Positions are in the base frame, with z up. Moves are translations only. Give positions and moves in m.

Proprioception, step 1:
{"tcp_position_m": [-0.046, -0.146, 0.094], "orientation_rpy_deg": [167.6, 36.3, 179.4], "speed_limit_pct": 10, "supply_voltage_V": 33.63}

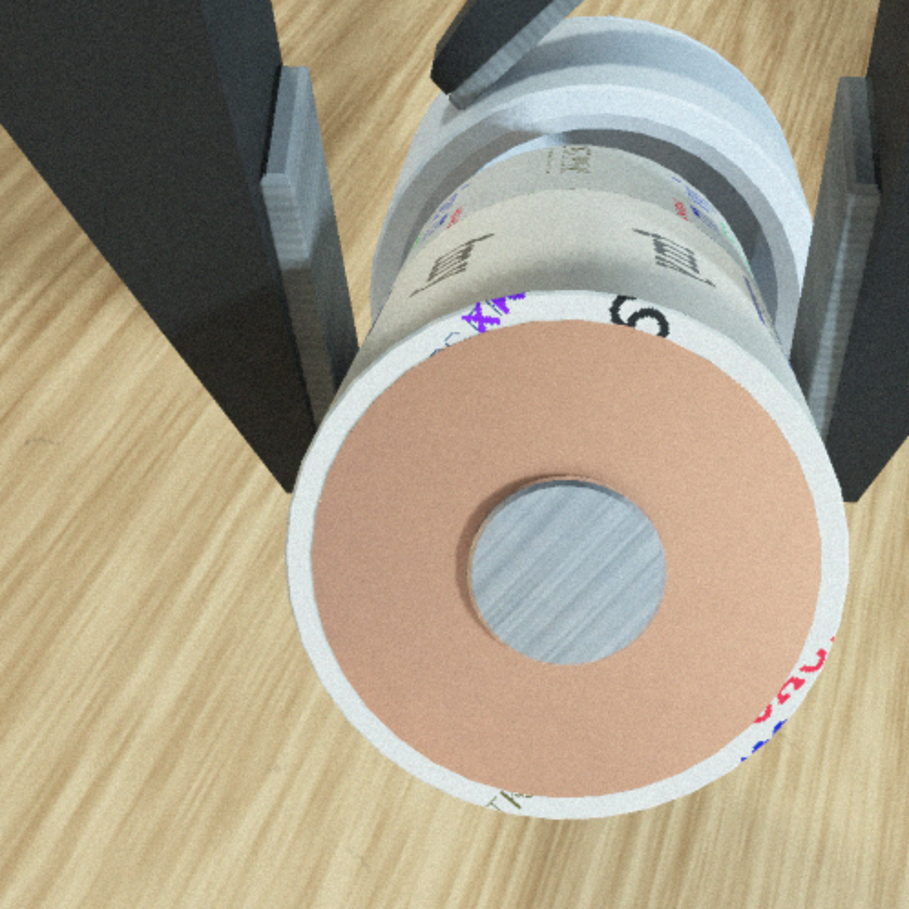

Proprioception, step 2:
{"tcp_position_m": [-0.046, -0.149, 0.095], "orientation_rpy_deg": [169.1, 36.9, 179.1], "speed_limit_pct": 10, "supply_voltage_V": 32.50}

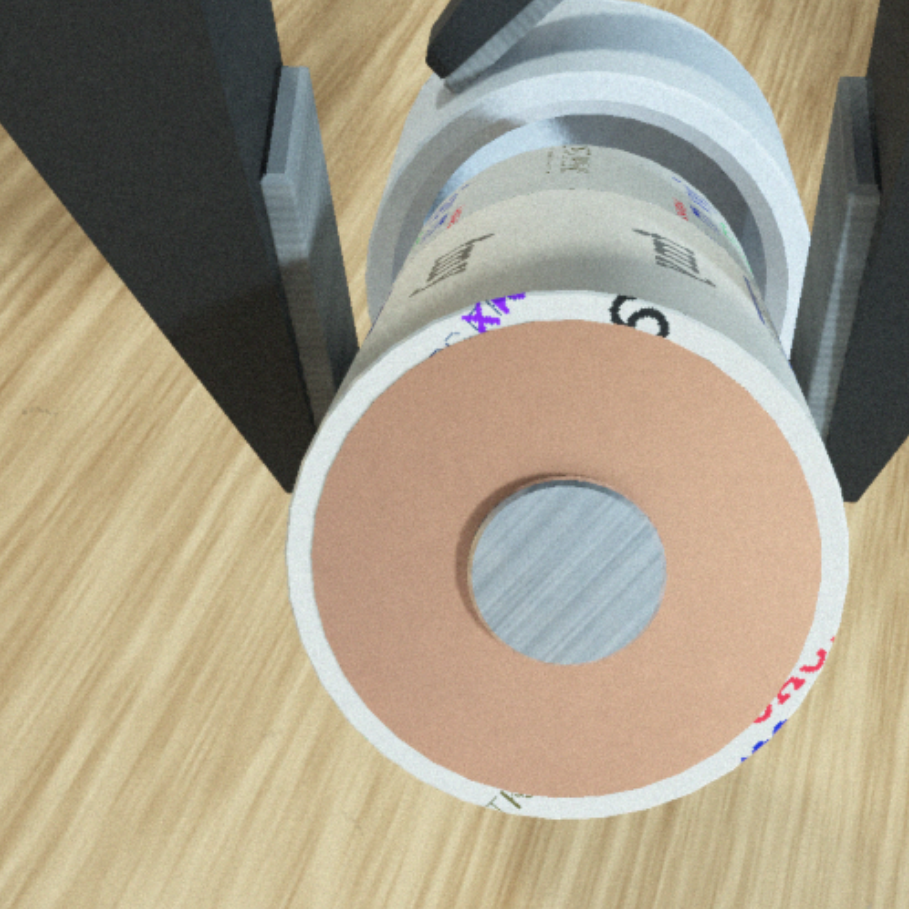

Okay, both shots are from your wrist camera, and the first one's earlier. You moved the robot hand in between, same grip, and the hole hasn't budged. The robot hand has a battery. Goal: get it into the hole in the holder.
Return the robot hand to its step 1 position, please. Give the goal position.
[-0.046, -0.146, 0.094]

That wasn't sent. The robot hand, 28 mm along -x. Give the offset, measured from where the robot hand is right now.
[-0.028, 0.000, 0.000]
